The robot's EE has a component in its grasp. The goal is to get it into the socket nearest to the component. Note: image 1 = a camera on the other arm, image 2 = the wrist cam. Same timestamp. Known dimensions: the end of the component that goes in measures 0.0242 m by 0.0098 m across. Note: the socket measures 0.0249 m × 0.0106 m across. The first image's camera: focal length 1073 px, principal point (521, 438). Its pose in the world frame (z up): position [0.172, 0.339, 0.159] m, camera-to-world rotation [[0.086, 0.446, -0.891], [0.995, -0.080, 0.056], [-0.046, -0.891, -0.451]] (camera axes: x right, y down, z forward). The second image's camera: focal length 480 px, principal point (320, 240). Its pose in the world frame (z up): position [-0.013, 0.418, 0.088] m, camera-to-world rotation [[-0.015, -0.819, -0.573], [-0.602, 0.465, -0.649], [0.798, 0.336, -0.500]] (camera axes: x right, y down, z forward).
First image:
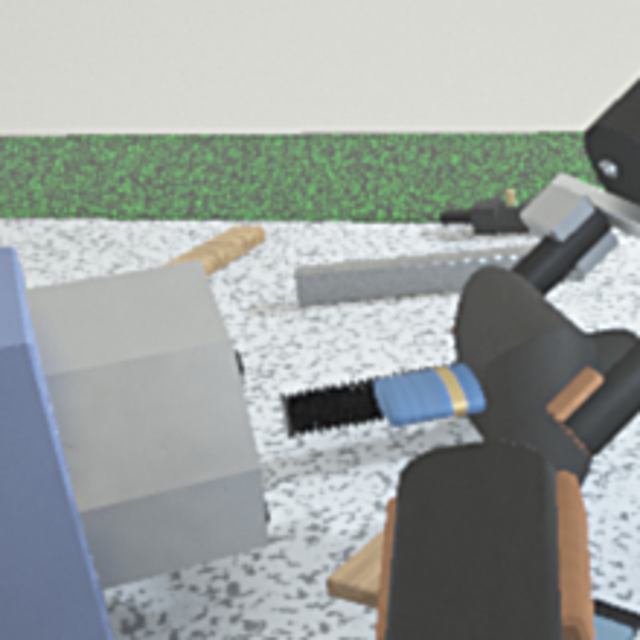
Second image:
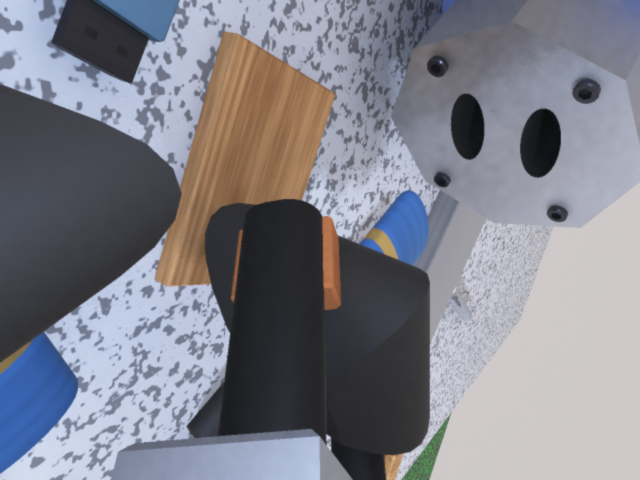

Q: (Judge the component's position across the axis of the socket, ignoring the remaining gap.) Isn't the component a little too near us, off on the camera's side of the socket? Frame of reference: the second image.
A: Yes

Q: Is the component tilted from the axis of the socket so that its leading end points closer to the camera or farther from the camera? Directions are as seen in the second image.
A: Farther

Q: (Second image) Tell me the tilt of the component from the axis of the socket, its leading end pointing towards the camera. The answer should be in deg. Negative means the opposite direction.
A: -5

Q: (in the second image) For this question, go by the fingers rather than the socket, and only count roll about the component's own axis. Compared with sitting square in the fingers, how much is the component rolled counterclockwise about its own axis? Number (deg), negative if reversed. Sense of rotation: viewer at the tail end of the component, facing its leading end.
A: 0
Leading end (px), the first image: (384, 403)
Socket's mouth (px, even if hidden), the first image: (236, 446)
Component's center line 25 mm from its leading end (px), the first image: (476, 386)
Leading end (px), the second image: (412, 223)
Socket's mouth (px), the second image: (467, 128)
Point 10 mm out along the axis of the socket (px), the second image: (452, 150)
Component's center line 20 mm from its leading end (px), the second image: (372, 276)
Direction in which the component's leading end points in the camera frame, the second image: [0.58, -0.65, 0.49]
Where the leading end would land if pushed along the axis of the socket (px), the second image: (475, 130)
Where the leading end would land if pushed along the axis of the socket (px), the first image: (234, 437)

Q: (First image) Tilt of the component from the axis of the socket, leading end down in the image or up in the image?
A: Up

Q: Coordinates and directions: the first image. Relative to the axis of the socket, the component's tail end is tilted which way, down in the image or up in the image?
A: Down
